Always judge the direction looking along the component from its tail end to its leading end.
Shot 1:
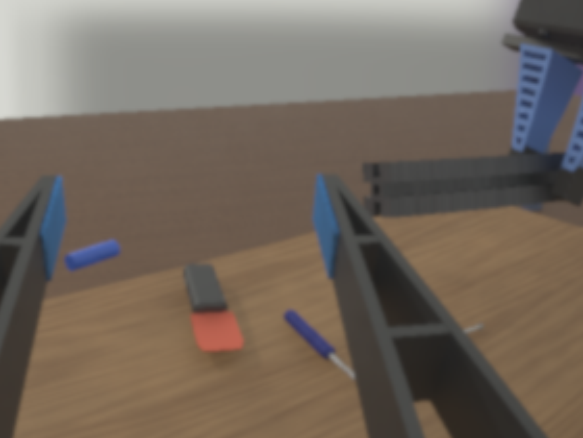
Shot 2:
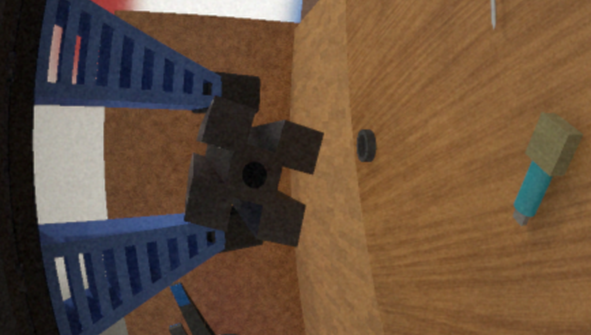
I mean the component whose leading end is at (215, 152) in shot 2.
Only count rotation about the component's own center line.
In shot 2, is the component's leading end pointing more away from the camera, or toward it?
away
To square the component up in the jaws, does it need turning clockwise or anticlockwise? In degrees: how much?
17° anticlockwise
